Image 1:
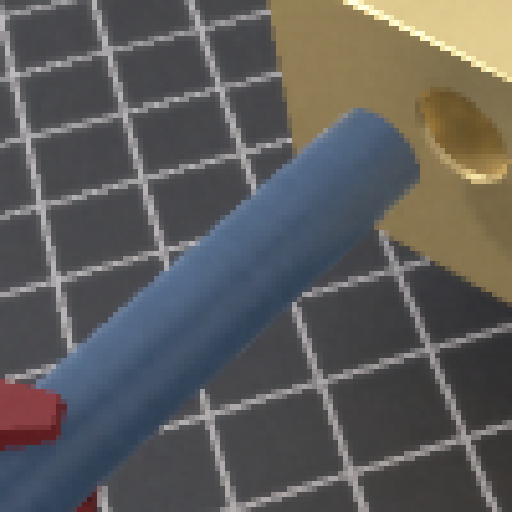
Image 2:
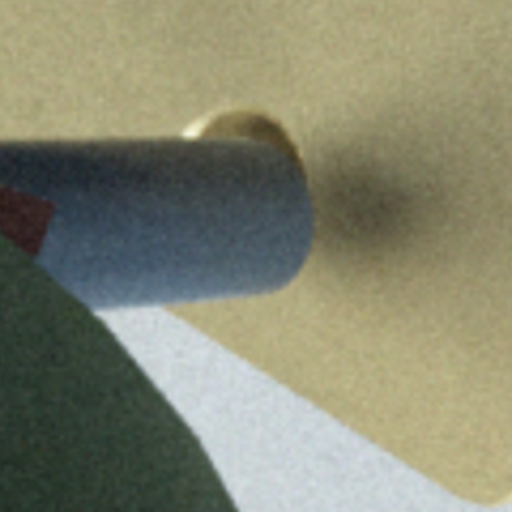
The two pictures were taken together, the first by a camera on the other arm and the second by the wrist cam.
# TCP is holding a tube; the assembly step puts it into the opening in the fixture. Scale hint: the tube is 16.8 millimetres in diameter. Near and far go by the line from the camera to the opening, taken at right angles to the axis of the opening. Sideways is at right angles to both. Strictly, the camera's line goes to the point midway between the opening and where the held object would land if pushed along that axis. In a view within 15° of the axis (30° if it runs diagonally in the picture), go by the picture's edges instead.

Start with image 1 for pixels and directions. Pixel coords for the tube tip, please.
(380, 150)
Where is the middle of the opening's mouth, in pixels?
(461, 136)
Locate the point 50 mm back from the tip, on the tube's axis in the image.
(161, 349)
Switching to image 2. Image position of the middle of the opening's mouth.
(237, 186)
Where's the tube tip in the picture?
(247, 216)
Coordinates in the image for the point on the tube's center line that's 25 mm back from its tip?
(84, 224)
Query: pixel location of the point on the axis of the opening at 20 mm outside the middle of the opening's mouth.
(118, 189)
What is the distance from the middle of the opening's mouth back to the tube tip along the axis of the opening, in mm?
9.6 mm
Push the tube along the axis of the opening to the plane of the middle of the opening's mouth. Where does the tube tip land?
(302, 213)
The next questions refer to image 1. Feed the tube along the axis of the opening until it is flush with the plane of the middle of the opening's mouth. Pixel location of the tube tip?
(417, 116)
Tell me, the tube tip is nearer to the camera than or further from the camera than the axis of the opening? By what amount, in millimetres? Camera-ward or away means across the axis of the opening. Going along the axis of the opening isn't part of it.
Further, 5.8 mm
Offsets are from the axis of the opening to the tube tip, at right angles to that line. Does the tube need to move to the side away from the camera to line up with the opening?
No
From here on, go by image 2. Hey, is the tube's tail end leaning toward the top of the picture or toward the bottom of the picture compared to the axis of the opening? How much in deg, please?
0.0°
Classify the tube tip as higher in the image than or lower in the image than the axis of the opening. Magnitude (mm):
Lower, 3.3 mm
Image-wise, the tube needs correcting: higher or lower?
Higher
